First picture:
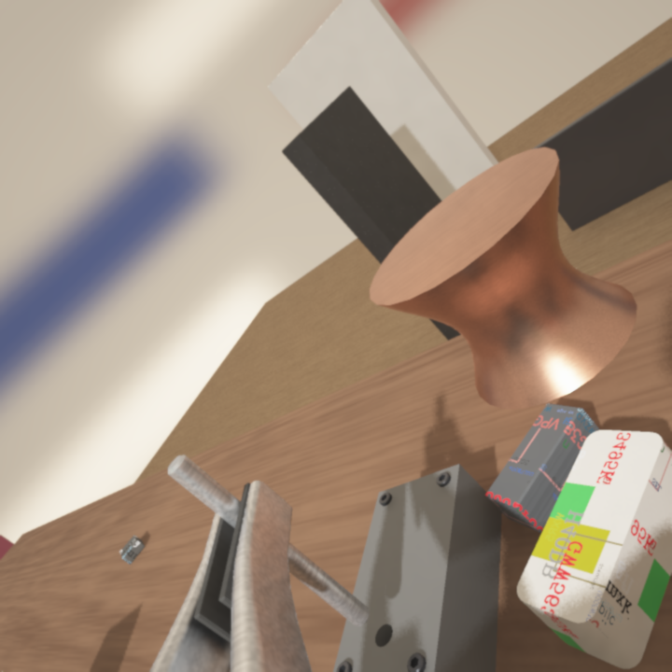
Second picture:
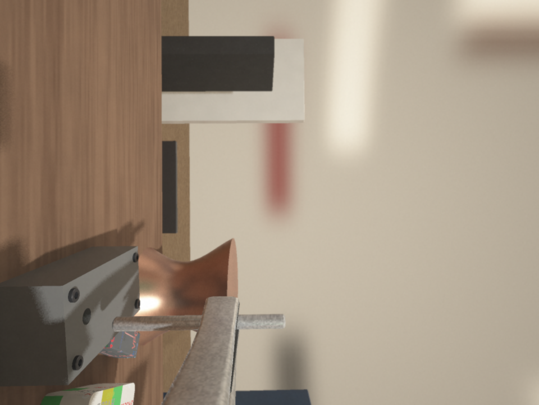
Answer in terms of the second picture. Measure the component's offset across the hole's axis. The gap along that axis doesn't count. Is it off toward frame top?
No
